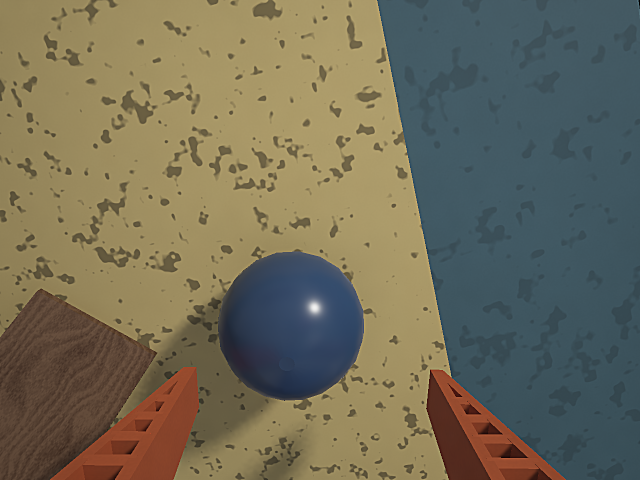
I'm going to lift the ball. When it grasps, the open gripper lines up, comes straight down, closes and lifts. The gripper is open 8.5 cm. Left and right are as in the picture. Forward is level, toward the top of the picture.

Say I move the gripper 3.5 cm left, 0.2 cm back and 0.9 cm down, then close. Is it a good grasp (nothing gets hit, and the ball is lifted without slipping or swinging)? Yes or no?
No

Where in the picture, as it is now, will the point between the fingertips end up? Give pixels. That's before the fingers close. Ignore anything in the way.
[224, 378]

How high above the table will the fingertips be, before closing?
3.5 cm

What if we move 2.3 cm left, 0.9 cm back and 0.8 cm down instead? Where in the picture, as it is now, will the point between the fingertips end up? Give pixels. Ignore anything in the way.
[253, 394]

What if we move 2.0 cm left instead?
[260, 388]

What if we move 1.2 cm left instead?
[280, 388]

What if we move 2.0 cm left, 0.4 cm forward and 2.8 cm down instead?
[267, 339]
